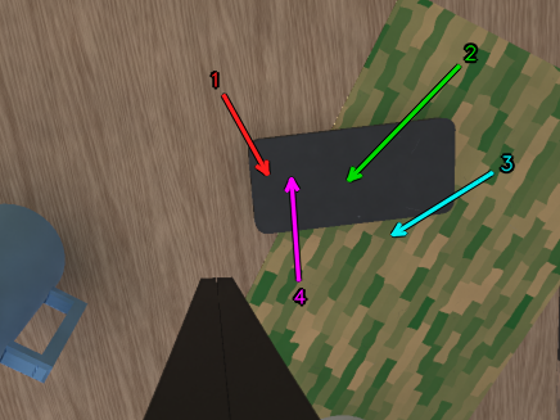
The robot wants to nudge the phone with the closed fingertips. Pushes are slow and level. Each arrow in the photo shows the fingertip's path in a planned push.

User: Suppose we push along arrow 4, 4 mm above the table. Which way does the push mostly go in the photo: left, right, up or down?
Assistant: up

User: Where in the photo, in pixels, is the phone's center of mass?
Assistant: (351, 176)

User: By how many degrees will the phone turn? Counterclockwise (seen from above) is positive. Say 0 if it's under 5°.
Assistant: -24
